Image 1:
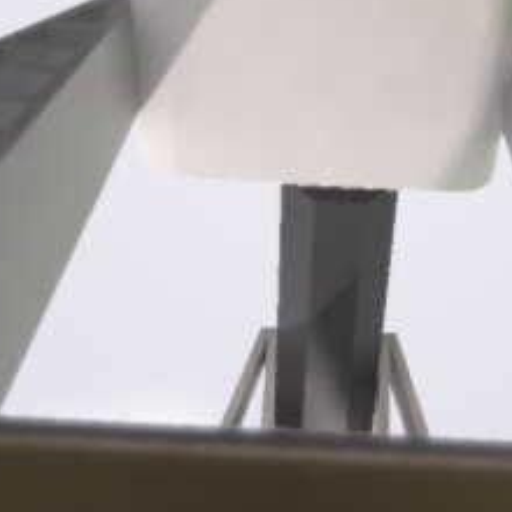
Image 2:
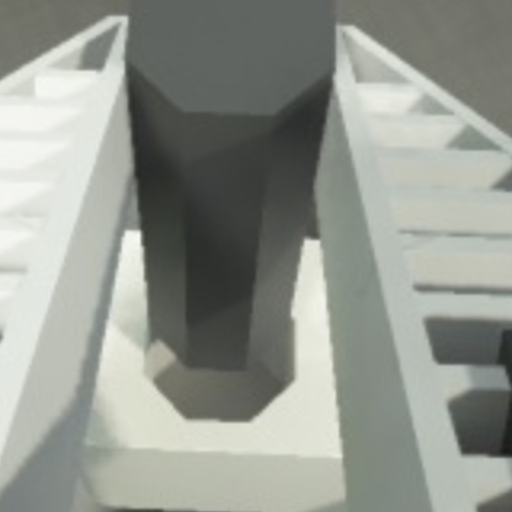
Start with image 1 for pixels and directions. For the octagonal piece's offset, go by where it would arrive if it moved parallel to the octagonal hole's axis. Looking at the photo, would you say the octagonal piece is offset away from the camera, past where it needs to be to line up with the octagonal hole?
Yes
